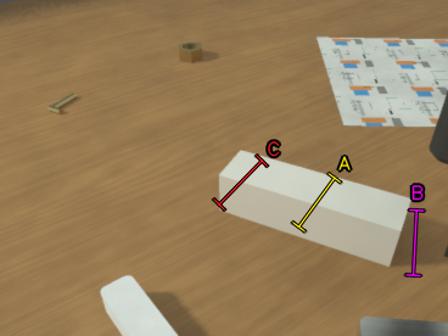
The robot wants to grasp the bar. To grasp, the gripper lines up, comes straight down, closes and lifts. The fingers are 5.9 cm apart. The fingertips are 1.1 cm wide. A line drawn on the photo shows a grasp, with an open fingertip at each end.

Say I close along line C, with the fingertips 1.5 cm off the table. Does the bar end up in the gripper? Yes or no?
Yes
